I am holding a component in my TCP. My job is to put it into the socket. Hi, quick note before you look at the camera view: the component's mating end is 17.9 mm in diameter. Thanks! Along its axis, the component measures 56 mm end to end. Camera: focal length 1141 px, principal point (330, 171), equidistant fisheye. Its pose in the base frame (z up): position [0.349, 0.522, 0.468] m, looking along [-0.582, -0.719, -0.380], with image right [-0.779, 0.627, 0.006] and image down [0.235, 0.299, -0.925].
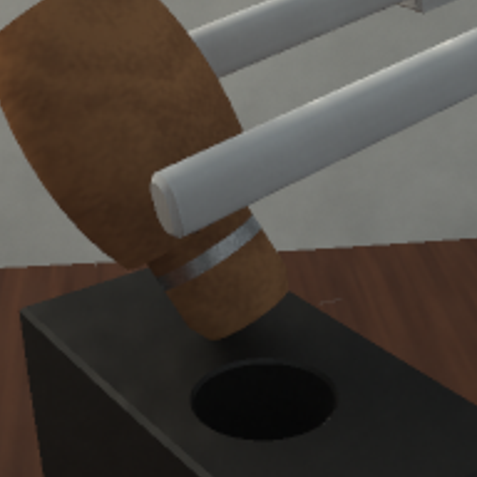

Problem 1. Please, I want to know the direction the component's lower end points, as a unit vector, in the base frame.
[-0.29, 0.49, -0.82]
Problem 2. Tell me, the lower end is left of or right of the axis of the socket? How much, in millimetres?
Left, 2.0 mm
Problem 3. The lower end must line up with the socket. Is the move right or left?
Right
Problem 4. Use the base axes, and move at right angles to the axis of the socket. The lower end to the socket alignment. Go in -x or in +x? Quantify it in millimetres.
+x, 8.2 mm
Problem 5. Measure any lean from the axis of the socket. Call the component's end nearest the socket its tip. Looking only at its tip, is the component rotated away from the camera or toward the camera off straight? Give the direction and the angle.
Toward the camera, 16°
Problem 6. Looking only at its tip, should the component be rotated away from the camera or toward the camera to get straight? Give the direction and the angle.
Away from the camera, 16°
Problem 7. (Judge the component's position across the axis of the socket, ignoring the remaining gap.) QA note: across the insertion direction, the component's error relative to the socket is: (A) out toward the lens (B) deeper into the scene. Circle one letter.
B
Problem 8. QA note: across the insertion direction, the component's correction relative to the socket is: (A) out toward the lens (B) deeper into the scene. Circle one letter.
A
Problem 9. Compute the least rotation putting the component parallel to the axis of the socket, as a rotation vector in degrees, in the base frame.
[-30, -18, 0]
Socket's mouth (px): (264, 397)
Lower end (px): (248, 313)
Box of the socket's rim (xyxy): [194, 360, 335, 438]
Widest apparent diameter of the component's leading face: 94 px
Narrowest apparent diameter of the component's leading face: 18 px
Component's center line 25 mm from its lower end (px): (160, 178)
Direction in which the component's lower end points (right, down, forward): [0.53, 0.84, 0.13]
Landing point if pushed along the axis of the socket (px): (249, 337)
